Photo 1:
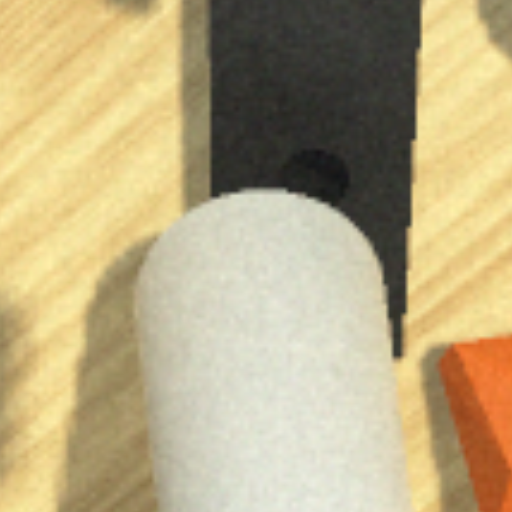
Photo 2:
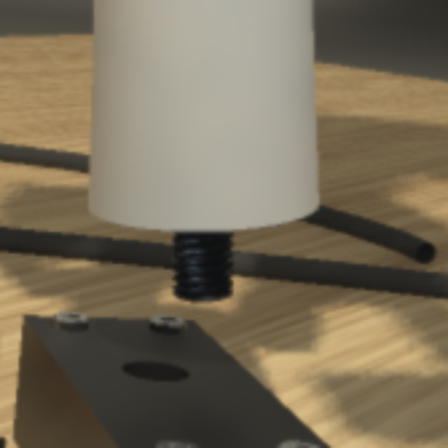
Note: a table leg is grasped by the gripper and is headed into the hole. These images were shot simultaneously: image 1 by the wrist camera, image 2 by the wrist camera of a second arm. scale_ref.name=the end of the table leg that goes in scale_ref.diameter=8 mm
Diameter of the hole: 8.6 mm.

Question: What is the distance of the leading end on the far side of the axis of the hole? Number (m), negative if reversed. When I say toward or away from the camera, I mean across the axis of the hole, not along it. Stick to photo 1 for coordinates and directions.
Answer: +0.0061

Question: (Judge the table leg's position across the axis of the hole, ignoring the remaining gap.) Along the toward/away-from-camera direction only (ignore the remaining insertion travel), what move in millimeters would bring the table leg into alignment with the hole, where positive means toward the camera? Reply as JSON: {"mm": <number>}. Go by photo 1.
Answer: {"mm": 6.1}

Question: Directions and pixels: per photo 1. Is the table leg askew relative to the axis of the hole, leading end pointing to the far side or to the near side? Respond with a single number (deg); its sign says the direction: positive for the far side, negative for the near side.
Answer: +1

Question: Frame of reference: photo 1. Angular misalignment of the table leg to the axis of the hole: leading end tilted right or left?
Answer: left

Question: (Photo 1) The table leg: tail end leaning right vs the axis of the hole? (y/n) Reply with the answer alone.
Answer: yes
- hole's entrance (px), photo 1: (314, 180)
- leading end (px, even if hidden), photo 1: (253, 252)
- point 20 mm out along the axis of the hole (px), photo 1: (306, 261)
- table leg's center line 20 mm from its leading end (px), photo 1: (264, 341)
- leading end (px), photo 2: (203, 294)
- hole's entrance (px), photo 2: (155, 371)
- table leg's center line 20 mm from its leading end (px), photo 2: (202, 138)
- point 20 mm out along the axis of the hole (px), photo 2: (173, 214)
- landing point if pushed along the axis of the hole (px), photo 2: (194, 360)
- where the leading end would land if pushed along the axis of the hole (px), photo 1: (258, 218)
